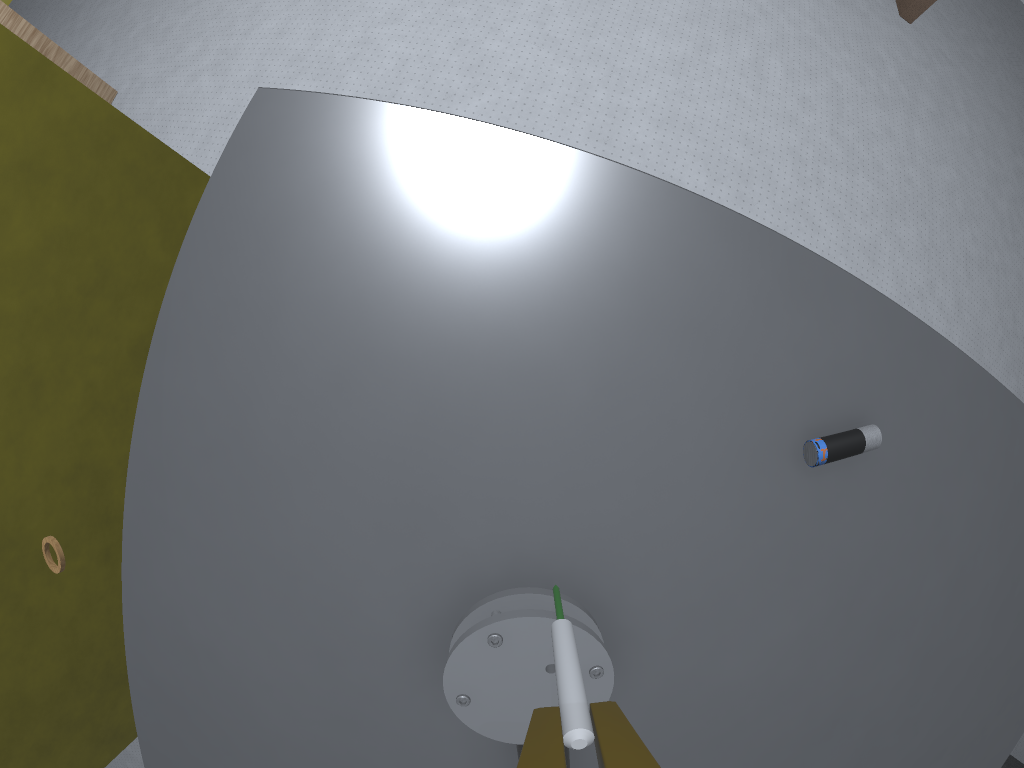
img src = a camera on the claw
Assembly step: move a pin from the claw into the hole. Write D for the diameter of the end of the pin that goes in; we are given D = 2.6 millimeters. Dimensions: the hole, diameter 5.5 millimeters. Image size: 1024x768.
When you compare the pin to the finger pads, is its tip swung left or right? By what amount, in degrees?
0.0 degrees
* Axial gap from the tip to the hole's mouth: 2 mm
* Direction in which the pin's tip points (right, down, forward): [0.00, 0.00, 1.00]
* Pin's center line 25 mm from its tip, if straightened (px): (562, 613)
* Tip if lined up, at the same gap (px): (552, 670)
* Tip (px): (555, 585)
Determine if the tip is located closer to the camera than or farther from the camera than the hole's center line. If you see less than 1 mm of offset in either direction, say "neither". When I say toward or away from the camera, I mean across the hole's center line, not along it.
Closer
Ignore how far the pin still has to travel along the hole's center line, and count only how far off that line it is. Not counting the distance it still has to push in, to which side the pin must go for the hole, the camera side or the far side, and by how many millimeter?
To the far side, 43 mm.
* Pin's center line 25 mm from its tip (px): (559, 614)
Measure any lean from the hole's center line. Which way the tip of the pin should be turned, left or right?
It should be turned to the left.
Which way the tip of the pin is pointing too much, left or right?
It points too much to the right.
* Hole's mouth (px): (551, 668)
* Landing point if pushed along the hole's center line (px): (555, 583)
